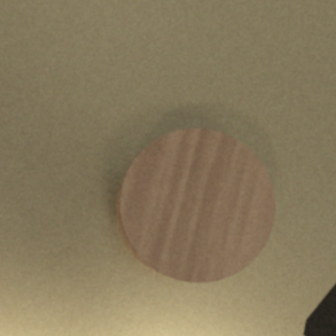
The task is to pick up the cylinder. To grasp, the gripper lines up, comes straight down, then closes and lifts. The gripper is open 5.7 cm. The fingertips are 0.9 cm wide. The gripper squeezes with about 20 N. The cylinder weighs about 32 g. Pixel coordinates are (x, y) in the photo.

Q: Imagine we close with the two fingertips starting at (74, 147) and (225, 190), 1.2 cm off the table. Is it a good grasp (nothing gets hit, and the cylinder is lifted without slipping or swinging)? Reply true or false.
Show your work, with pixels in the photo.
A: Way in: a finger hits the cylinder at (238, 176).
Answer: false
